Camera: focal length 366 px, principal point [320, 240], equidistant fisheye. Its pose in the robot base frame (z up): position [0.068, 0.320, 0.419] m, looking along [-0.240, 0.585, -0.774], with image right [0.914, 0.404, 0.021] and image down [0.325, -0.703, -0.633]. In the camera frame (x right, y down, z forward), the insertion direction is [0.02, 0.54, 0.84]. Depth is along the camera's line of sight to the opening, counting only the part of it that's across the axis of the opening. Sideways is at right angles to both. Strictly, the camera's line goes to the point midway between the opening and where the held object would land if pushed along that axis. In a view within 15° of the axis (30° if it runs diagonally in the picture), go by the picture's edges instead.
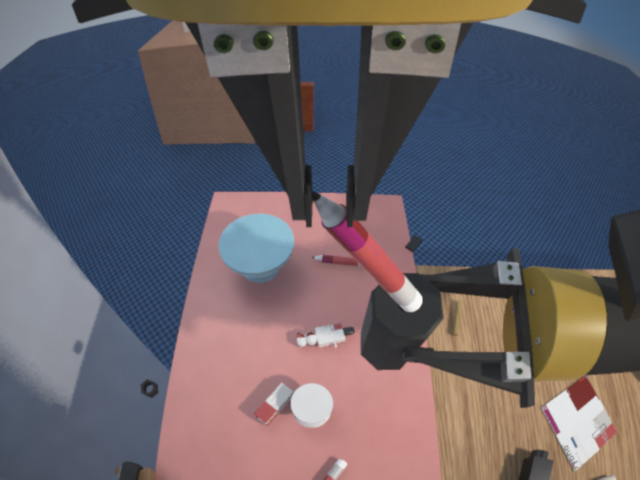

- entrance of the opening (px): [407, 303]
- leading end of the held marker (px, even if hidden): [412, 302]
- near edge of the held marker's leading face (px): [409, 310]
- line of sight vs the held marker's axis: 34.6 degrees
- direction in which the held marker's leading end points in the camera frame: [0.56, 0.55, 0.62]
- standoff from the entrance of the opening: 26.2 mm
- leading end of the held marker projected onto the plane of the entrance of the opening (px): [402, 320]
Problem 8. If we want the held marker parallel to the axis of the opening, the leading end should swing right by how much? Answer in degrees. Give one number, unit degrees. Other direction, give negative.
-32.3
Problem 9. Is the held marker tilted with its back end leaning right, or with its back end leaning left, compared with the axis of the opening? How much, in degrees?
32.3 degrees left
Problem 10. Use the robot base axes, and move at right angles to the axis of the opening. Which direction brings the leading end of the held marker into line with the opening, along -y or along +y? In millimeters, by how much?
11.2 mm +y
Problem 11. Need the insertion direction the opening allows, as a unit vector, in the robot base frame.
[-0.01, 0.12, -0.99]
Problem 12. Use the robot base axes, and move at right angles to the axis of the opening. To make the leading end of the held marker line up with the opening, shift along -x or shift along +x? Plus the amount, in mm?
0.7 mm -x
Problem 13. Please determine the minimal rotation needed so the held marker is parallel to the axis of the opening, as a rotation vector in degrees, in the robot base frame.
[-6, 33, 4]
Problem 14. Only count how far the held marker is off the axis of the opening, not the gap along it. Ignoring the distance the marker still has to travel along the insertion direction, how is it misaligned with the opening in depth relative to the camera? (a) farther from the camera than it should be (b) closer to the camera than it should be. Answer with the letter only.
b
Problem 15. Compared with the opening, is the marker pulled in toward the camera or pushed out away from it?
Pulled in
